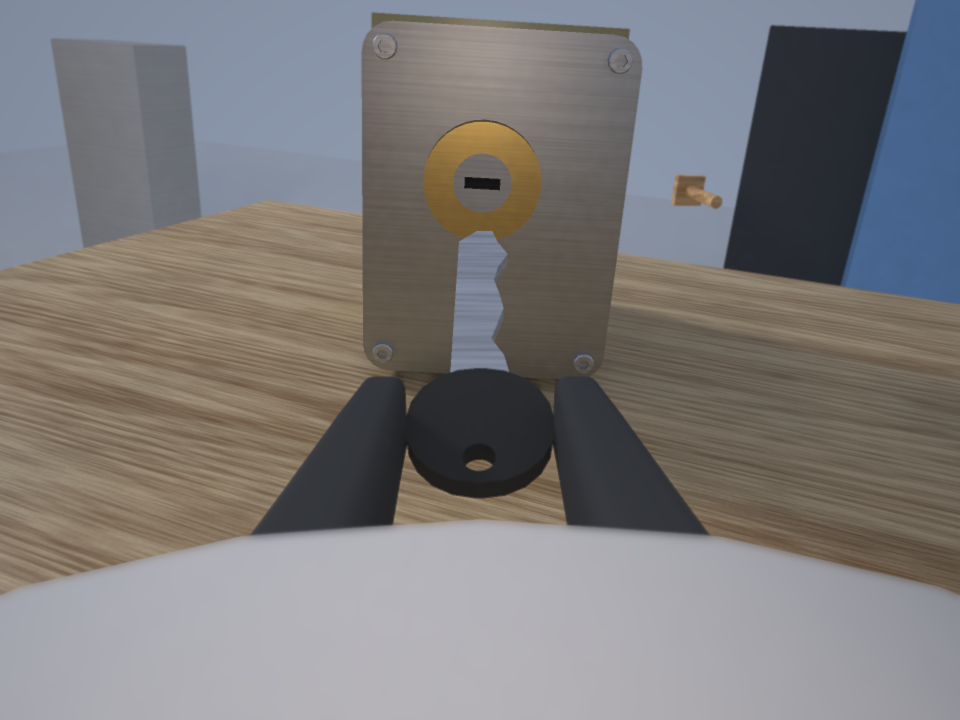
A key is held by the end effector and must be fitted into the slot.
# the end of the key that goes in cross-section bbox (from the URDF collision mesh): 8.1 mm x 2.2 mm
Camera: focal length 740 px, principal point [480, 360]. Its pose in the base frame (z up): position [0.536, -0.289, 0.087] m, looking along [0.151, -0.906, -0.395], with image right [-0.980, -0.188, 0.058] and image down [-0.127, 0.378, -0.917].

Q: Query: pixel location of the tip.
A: [484, 236]
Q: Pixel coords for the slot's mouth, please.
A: [482, 183]
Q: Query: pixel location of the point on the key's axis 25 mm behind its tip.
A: [482, 341]
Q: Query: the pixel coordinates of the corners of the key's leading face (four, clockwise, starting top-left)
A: [477, 230], [492, 230], [492, 241], [477, 241]
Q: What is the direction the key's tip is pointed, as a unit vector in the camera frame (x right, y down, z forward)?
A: [0.02, -0.71, 0.71]
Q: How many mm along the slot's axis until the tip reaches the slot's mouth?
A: Hard to tell when looking along the axis: probably 57 to 76 mm. A side view would settle it.
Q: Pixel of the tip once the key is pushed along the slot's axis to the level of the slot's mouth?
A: [483, 173]
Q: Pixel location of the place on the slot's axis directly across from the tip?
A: [483, 250]
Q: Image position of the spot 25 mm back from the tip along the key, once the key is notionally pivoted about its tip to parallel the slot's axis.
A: [485, 281]
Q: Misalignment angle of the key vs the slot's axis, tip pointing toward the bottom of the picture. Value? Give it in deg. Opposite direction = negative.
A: -21.6
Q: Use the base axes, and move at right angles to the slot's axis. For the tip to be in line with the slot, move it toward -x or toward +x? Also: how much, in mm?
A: 0 mm
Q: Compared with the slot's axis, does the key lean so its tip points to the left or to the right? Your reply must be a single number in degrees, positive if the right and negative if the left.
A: 1.1
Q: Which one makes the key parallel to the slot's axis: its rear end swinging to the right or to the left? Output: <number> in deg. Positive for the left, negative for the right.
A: -1.1
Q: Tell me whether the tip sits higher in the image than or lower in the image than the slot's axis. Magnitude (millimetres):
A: 2 mm higher
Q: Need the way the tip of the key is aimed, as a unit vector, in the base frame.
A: [0.18, -0.91, 0.37]
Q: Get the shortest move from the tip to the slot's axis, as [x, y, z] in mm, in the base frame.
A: [0.1, 0.0, -2.3]
